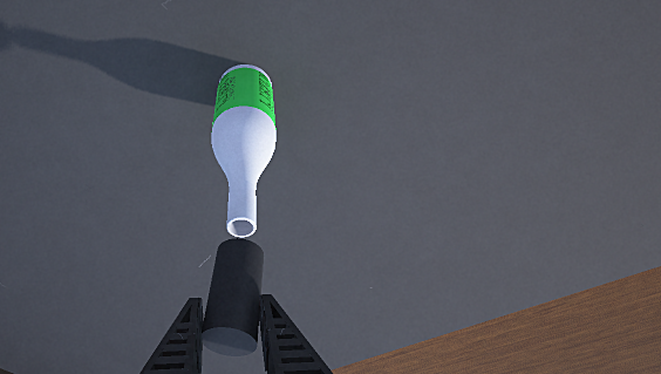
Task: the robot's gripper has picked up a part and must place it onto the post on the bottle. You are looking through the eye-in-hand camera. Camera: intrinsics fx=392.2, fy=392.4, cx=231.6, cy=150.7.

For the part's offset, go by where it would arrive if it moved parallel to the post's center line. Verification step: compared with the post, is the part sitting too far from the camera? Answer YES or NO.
YES

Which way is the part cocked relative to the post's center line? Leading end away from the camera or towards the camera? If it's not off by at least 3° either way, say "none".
none

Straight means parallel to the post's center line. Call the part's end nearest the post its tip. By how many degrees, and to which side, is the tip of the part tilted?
5° to the right

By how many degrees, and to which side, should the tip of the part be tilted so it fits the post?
5° to the left

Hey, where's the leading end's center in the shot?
(240, 253)

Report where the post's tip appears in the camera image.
(241, 227)

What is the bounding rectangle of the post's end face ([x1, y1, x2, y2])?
[226, 217, 256, 237]

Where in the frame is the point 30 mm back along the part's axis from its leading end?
(228, 341)

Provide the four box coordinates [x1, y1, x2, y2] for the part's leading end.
[217, 237, 263, 267]

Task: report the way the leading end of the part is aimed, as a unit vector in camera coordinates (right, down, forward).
[0.13, -0.61, 0.78]

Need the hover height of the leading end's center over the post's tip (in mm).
10 mm

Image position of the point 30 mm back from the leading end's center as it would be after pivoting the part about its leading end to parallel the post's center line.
(238, 342)

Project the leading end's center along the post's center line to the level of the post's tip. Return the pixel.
(241, 230)

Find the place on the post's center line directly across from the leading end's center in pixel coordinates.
(240, 250)

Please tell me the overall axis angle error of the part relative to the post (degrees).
5°
